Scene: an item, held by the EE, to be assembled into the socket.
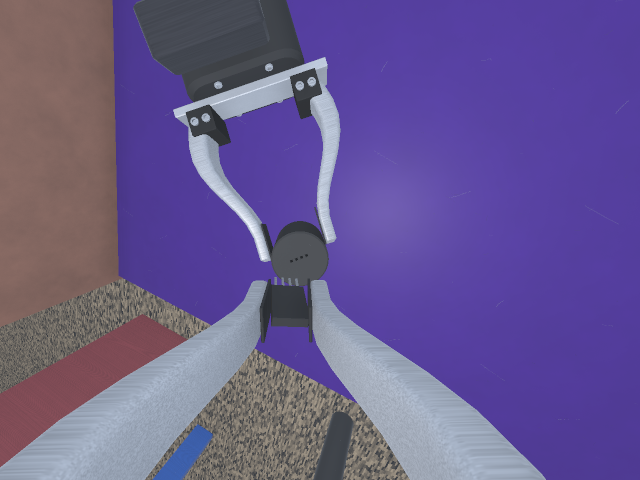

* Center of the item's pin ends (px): x=285, y=278
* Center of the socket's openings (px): x=299, y=258
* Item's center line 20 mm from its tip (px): x=288, y=305
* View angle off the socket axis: 19 degrees
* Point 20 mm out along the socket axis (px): x=298, y=269
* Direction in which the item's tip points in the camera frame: [-0.13, -0.43, 0.89]
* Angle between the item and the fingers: 14 degrees
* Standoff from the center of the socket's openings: 36.7 mm
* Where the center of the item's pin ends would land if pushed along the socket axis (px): x=289, y=255

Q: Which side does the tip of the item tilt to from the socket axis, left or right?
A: Left

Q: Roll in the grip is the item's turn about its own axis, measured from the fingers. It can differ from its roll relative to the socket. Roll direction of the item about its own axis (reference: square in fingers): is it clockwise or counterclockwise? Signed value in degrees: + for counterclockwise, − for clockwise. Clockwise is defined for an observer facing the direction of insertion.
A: -10

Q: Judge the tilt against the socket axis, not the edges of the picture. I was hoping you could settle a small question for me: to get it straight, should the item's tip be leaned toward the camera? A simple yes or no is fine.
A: No

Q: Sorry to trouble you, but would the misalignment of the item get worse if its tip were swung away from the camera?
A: No

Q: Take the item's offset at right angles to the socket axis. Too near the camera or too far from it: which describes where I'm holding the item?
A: Too near the camera.

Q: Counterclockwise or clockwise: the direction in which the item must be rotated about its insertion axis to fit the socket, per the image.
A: counterclockwise

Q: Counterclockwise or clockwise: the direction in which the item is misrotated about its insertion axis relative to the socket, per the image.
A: clockwise

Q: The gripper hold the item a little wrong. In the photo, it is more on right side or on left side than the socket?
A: Left side
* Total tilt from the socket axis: 14 degrees
